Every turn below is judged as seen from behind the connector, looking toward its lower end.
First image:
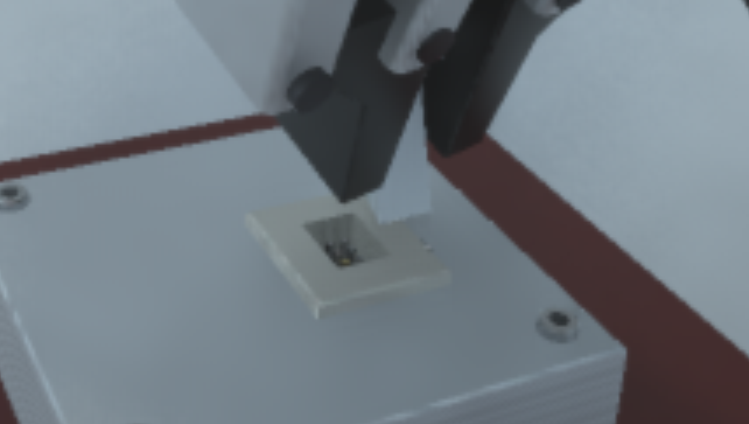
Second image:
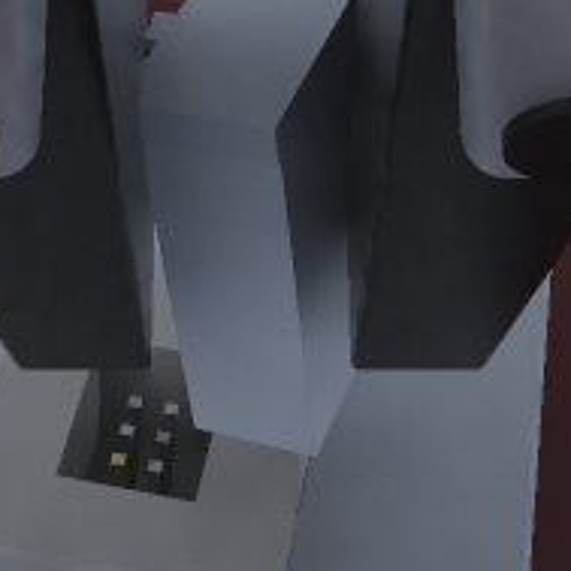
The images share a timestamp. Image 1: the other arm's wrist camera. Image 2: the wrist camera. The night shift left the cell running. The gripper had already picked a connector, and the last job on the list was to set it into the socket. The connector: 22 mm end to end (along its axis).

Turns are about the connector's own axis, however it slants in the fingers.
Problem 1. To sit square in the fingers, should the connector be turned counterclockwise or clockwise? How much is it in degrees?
Counterclockwise, 22°
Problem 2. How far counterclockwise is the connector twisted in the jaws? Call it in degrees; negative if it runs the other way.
-22
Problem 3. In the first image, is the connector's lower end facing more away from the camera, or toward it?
Away
